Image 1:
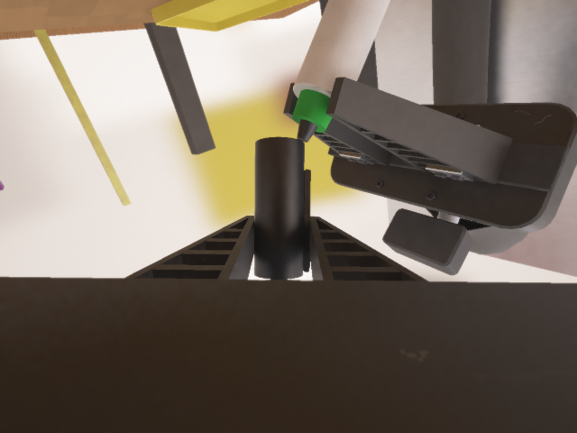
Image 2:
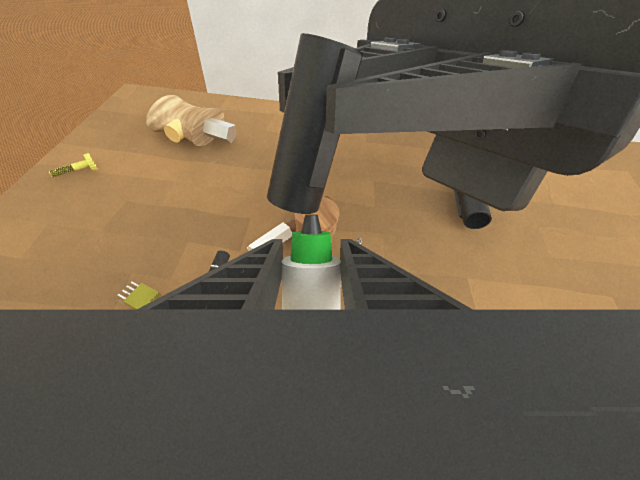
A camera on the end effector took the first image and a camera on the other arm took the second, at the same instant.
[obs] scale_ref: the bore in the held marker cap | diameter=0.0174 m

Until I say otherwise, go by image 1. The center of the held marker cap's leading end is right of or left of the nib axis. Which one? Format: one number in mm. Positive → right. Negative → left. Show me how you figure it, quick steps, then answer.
Leading end at (279, 143), nib at (302, 139)
Gap along the axis ≈ 4.1 mm
Pushed straight on, it lands at (283, 133)
Its miss has a component of 19.4 px left
Scale that way ≈ 2.49 px/mm
Offset = 19.4 / 2.49 = 7.8 mm
Answer: -7.8
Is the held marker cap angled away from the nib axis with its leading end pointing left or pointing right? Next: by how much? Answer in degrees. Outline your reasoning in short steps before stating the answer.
Leading end at (279, 143)
50 mm back along its center line: (278, 265)
If it were straight, that would be at (233, 256)
The difference has a component of 44.9 px right
At about 2.43 px/mm, that's 44.9 / 2.43 = 18.5 mm
Its rear end leans asin(18.5 / 50) = 22° that way, so its leading end points left
Answer: left, 22°
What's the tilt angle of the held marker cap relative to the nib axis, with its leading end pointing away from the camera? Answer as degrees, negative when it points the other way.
+3
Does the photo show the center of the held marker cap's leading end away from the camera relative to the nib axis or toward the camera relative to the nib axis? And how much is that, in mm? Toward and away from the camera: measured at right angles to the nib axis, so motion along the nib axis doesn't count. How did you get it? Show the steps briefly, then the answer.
Image 1: leading end at (279, 143), nib at (302, 139)
Image 2: leading end at (292, 202), nib at (311, 214)
Let g be the gap along the axis, d the offset away from image 1's camera, and s the offset to the right in image 1
s ≈ -7.8 mm
In image 1 it looks 4.7 mm out along the axis: 0.97 g + 0.23 d + 0.01 s = 4.7
In image 2 it looks -7.0 mm across the axis (right is positive): -0.82 d + 0.57 s = -7.0
Solving: g = 4.2 mm, d = 3.1 mm
Answer: away, 3.1 mm
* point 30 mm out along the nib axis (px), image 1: (273, 209)
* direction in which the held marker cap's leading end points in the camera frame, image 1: [0.01, -1.00, -0.01]
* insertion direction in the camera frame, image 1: [0.38, -0.92, -0.03]
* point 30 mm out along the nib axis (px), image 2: (311, 130)
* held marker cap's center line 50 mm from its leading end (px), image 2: (329, 57)
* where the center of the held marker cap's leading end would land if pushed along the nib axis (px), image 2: (293, 213)
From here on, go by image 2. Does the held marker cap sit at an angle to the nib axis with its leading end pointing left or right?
left
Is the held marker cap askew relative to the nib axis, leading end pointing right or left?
left
